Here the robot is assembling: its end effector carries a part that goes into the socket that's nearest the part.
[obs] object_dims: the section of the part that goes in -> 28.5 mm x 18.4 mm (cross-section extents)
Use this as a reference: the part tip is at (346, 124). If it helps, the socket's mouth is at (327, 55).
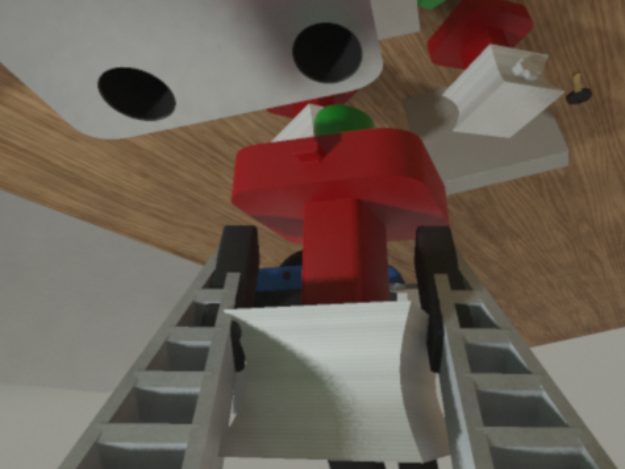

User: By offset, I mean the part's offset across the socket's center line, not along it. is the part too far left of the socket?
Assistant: no
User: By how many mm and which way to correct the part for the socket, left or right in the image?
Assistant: 2.2 mm left
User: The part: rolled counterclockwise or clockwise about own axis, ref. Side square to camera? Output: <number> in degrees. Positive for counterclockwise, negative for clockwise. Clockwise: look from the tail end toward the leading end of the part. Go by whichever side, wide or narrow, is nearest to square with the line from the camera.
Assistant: 17
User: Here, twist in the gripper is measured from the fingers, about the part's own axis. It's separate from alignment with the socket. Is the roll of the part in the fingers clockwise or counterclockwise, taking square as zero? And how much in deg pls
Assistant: Counterclockwise, 18 degrees
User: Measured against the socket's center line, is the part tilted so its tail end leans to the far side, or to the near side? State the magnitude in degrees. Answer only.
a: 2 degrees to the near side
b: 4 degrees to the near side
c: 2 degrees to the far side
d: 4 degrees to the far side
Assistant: d
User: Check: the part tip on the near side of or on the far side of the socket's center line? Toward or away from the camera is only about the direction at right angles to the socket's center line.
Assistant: Far side
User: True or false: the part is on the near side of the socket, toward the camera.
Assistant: False
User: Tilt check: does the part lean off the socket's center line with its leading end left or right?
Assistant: Right
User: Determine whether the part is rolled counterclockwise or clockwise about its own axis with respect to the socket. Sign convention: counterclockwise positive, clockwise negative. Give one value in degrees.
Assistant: 8
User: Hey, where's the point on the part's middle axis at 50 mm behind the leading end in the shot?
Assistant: (348, 304)
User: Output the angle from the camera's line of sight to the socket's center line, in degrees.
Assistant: 53 degrees
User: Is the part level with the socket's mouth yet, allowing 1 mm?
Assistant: No
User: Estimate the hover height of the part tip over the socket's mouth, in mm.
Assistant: 12.4 mm
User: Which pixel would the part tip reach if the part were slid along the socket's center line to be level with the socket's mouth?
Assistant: (340, 90)
